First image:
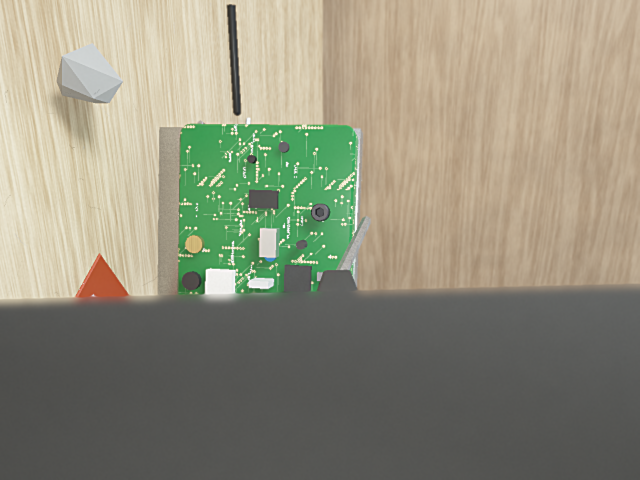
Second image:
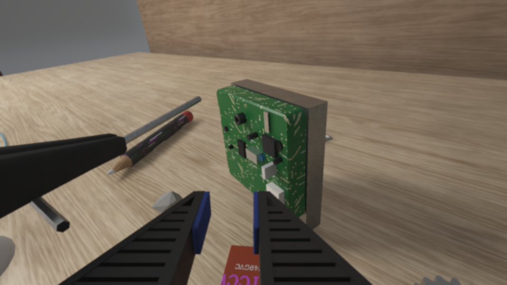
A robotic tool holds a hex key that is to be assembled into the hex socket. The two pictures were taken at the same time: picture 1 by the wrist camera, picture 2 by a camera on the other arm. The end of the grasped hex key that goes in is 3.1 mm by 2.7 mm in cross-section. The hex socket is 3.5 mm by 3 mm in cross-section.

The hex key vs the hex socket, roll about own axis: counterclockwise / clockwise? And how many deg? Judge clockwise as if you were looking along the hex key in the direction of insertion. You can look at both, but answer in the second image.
Hard to tell from this view: somewhere between 5° clockwise and 23° counterclockwise. I'd look again from closer, or from another side.
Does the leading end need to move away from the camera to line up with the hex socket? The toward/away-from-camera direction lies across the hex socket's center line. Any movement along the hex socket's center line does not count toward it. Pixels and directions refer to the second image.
yes
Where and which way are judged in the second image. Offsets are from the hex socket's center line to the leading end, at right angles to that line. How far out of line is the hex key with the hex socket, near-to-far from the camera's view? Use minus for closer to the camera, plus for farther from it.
-9 mm
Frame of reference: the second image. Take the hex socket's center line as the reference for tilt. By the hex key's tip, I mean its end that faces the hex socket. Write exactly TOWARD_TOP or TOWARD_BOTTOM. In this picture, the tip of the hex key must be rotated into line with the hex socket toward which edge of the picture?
TOWARD_BOTTOM
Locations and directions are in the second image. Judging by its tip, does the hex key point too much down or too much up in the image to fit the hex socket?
up
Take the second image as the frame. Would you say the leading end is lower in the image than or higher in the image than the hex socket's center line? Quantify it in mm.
higher, 17 mm
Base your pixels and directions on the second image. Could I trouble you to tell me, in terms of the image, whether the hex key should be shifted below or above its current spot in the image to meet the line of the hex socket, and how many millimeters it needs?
Below, 17 mm
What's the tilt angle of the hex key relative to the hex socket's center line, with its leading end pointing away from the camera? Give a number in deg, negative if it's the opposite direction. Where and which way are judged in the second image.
17
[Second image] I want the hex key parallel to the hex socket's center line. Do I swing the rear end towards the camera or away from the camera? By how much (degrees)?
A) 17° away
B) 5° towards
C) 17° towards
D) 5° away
A
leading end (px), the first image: [366, 220]
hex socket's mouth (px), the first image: [319, 212]
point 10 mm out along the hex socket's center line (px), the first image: [314, 212]
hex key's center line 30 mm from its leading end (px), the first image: [347, 261]
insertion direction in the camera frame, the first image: [0.16, -0.06, 0.99]
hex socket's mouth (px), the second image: [236, 120]
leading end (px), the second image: [199, 98]
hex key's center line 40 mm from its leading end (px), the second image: [127, 139]
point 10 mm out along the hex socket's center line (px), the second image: [221, 125]
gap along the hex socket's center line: 20 mm
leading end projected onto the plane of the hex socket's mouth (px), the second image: [234, 89]
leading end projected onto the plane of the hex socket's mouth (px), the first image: [370, 219]
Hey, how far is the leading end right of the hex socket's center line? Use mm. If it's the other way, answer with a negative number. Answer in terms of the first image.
18
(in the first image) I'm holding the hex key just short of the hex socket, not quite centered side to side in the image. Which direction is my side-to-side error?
Rightward.
